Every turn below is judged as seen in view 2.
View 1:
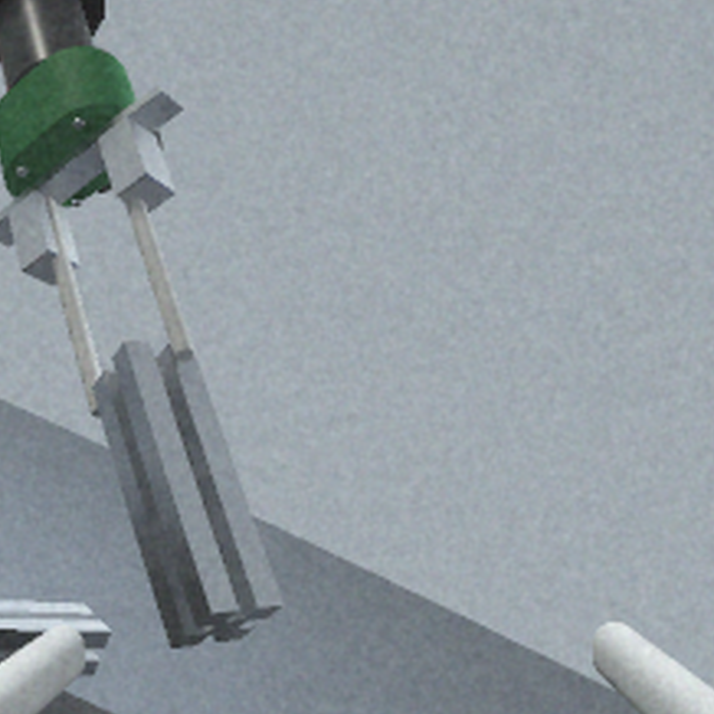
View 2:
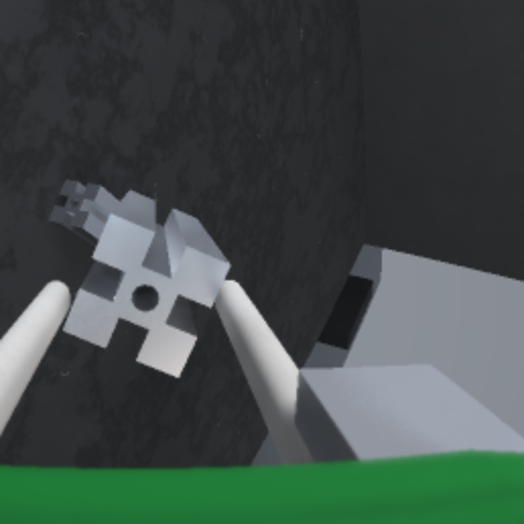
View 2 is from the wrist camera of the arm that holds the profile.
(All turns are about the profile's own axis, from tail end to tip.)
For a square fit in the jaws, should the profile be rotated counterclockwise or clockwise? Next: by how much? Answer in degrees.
23.5 degrees counterclockwise
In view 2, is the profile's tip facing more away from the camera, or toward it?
away
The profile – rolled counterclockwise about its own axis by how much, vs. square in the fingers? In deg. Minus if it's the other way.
-23.5
